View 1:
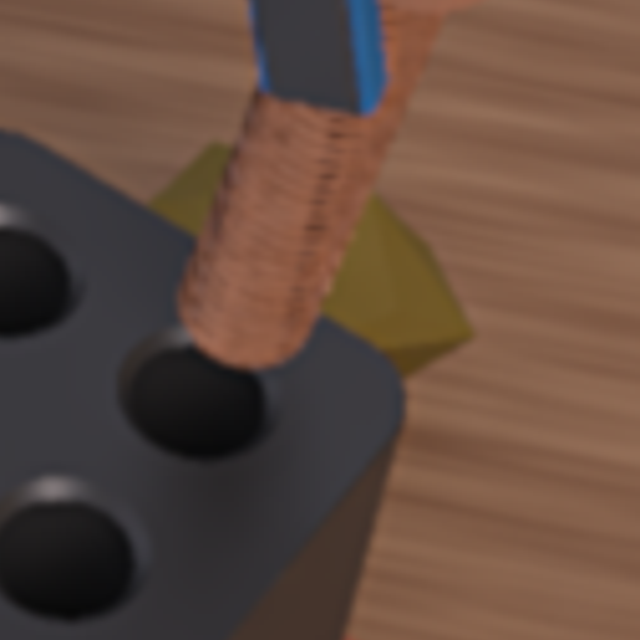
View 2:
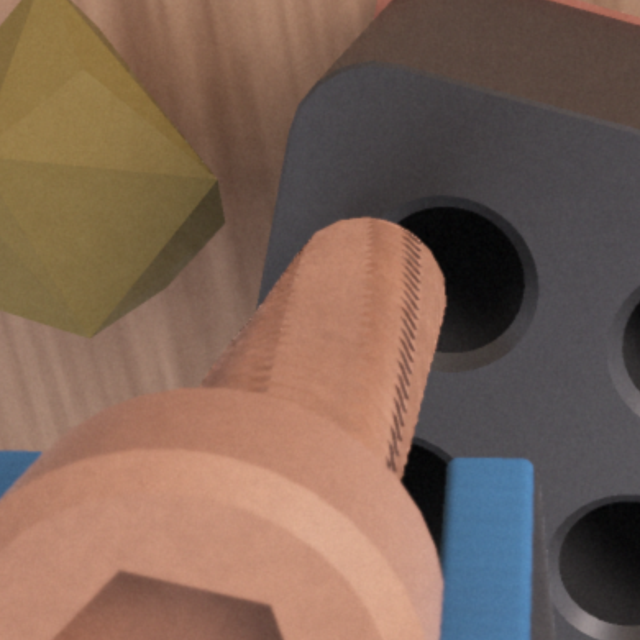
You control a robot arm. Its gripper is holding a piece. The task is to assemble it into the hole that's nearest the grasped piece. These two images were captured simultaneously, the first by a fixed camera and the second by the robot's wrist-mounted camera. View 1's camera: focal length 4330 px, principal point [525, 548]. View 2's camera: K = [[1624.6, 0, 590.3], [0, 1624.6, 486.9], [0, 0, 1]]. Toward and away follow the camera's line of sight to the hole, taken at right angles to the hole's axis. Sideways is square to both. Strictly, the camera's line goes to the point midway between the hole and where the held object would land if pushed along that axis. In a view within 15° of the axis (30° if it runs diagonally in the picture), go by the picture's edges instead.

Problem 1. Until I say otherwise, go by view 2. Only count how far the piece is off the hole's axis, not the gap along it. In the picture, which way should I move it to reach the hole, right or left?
right
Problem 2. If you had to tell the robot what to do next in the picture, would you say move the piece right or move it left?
I'd say move it right.
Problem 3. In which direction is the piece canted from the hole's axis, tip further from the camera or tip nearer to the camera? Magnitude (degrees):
further, 7 deg
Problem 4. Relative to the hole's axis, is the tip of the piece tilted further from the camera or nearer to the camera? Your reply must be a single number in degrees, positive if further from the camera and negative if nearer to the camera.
7
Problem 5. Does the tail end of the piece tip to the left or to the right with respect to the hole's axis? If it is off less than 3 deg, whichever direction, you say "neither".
neither
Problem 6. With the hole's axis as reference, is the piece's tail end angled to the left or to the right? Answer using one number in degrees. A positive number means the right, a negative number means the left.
1
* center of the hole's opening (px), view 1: [199, 392]
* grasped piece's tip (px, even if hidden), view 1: [244, 311]
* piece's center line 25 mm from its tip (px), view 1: [282, 218]
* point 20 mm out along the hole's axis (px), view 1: [217, 309]
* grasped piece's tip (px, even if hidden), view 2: [367, 293]
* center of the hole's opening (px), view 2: [446, 286]
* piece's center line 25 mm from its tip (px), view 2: [344, 342]
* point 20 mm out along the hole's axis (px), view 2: [426, 339]
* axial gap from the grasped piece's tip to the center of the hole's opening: 10.6 mm
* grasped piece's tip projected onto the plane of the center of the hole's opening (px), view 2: [380, 267]
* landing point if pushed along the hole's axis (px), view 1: [234, 354]
